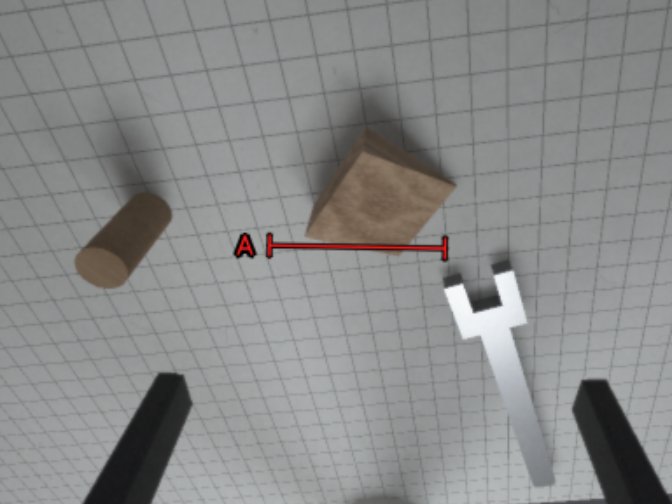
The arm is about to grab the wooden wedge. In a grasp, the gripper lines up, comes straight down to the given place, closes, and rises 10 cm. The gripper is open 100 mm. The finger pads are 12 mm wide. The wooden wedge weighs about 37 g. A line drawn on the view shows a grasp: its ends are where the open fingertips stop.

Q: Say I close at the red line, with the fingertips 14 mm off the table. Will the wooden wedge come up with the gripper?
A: No
